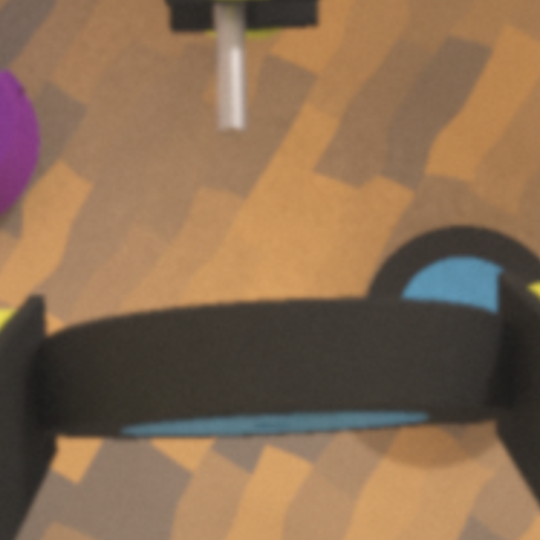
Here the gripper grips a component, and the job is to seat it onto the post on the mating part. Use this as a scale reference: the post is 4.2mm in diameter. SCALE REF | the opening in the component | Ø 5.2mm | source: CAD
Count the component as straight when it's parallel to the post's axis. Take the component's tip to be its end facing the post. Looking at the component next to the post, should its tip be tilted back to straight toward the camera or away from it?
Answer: Its tip should be tilted back away from the camera.
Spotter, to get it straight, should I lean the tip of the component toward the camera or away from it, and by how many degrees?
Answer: Away from the camera, 3°
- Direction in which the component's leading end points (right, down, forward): [-0.04, -0.99, 0.12]
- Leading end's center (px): (269, 334)
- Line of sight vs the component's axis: 83 degrees
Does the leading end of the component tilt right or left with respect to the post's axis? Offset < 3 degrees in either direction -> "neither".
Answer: neither
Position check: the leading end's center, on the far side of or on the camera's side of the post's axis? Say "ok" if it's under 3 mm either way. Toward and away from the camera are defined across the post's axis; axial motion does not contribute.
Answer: Camera's side
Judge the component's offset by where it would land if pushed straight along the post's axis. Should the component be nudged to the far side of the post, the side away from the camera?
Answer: Yes
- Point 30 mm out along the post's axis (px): (237, 349)
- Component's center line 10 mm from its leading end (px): (273, 414)
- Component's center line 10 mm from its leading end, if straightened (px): (271, 413)
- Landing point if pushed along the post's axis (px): (262, 108)
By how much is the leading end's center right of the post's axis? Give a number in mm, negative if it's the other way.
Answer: 4.1
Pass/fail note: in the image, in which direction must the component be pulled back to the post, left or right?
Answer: Left
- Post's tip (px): (232, 132)
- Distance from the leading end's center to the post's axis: 9.7 mm
